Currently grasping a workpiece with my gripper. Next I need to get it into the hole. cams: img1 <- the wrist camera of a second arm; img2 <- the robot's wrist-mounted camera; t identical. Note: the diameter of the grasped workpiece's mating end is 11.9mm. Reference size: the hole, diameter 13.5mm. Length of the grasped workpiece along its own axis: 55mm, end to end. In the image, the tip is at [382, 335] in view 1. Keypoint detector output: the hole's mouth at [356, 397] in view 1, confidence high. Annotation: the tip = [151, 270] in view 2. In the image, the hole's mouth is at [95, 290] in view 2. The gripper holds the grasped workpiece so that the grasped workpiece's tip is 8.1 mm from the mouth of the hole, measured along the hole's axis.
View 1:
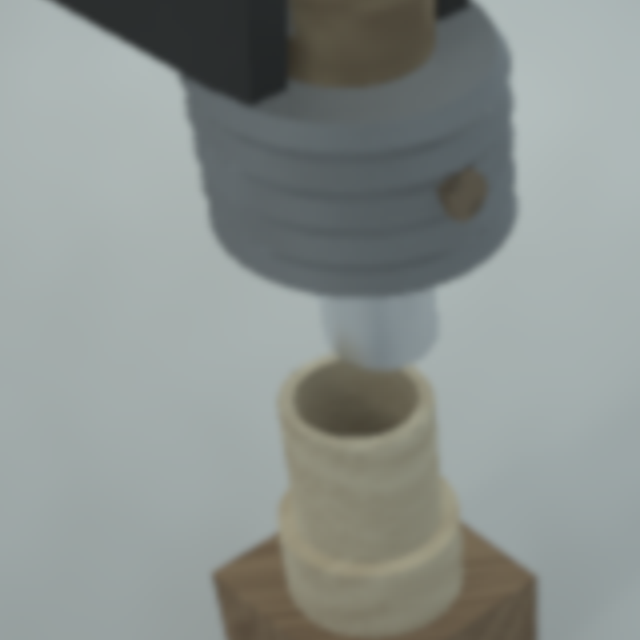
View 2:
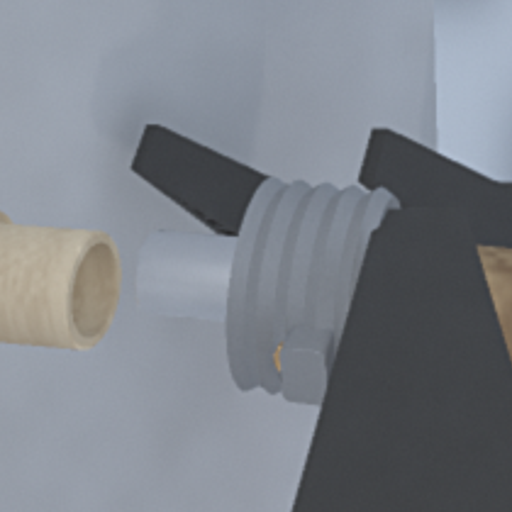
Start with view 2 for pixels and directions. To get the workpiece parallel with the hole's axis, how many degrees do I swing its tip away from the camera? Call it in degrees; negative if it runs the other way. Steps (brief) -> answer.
If it were straight, the workpiece would be seen about 66° from end-on
It's seen about 68° from end-on
Its tail end leans 68 - 66 = 2° away from the camera, so its tip points towards the camera
=> 2

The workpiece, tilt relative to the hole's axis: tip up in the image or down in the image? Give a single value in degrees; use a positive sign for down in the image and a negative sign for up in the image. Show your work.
Tip at [151, 270]
50 mm back along its center line: [499, 307]
If it were straight, that would be at [499, 298]
The difference has a component of 9.2 px down in the image
At about 7.49 px/mm, that's 9.2 / 7.49 = 1.2 mm
Its tail end leans asin(1.2 / 50) = 1° that way, so its tip points up in the image
=> -1

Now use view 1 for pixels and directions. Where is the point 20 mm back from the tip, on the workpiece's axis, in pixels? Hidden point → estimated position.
[361, 173]

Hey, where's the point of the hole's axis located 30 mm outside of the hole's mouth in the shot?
[329, 155]

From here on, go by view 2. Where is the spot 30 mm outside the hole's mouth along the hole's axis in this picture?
[297, 306]

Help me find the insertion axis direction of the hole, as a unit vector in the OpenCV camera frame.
[-0.99, -0.05, 0.15]

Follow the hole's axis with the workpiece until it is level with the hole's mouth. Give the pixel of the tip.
[98, 266]

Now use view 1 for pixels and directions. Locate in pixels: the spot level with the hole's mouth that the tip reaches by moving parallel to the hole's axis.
[387, 394]

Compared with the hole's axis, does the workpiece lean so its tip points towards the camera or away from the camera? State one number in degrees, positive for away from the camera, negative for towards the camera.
1

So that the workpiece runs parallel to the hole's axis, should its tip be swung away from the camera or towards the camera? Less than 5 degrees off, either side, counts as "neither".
neither
